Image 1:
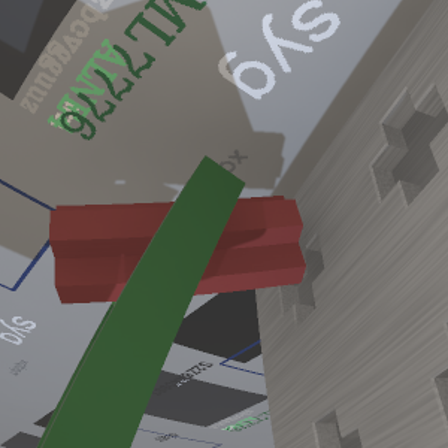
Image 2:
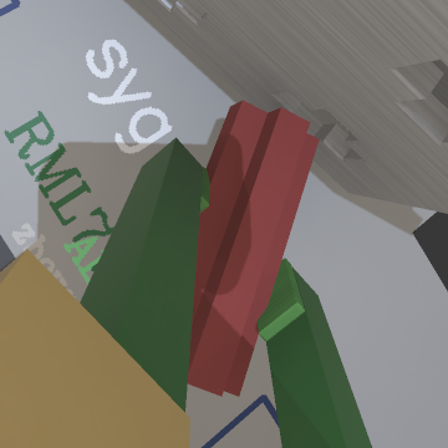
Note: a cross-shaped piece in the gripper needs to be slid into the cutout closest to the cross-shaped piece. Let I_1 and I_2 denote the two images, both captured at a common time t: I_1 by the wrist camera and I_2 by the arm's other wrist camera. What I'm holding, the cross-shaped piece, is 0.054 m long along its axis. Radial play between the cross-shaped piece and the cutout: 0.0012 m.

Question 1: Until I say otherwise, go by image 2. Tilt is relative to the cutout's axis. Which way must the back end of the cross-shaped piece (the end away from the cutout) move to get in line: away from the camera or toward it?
Away from the camera

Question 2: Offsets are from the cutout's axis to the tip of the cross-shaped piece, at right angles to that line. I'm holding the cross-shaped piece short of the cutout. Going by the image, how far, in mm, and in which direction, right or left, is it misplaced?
8.2 mm, left

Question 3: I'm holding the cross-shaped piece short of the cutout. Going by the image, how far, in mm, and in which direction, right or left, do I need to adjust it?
8.2 mm, right

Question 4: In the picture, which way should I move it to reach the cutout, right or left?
right

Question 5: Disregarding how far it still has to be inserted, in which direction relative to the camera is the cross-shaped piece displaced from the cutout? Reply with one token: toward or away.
away

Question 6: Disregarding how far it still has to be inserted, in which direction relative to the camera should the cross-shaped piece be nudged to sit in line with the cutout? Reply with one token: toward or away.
toward

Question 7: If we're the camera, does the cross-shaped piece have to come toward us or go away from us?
toward us

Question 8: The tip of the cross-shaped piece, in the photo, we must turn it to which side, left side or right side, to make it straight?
right

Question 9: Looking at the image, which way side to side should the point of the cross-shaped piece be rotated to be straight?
Right

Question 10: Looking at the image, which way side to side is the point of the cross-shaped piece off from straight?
Left
